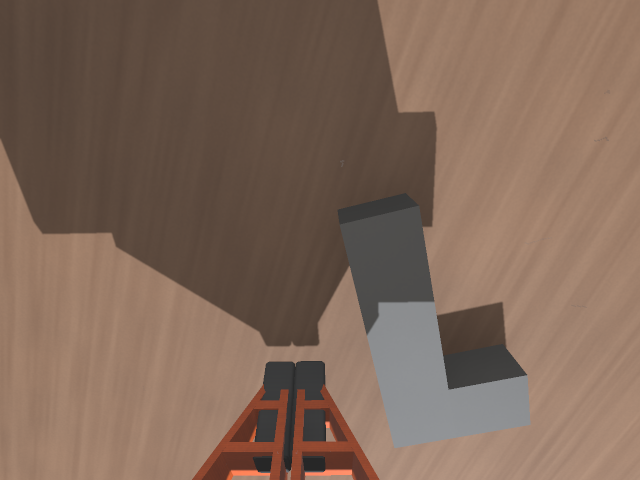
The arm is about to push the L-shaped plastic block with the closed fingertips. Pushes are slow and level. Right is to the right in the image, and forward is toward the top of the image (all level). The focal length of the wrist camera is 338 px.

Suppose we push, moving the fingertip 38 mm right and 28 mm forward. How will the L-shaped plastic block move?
It slides, and turns clockwise by about 30° (seen from above).
